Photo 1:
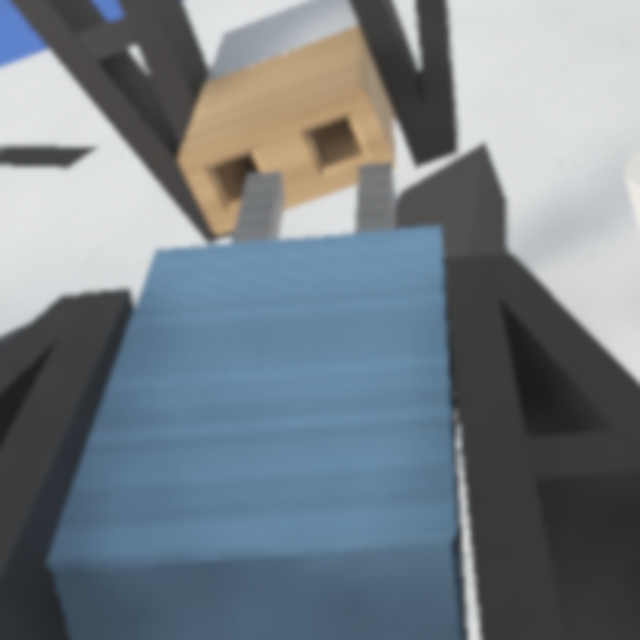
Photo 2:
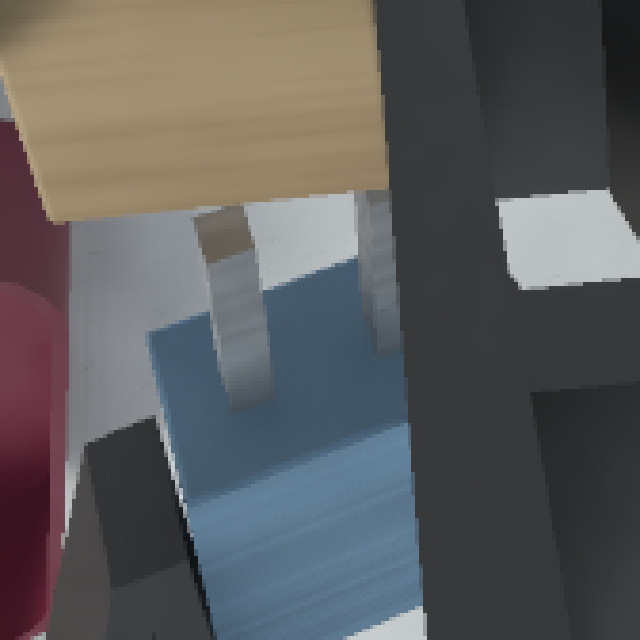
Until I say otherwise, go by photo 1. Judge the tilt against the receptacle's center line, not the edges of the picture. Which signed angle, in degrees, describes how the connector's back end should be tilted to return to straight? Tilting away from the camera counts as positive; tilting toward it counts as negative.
-3°
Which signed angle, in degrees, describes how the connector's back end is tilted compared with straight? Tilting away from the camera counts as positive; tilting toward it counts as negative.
+3°
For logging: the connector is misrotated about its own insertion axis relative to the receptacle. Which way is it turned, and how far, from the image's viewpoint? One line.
clockwise 16 degrees
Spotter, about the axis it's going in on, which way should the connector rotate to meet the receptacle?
Counterclockwise
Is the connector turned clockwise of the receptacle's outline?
Yes.
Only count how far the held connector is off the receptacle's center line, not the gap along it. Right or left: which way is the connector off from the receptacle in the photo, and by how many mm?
Right, 2.7 mm
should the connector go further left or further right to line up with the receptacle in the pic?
further left
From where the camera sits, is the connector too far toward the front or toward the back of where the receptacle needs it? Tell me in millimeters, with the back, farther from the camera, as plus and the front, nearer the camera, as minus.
-1.6 mm
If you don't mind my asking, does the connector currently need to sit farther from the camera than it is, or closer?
farther
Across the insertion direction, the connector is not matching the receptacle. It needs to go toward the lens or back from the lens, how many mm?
Back from the lens, 1.6 mm.
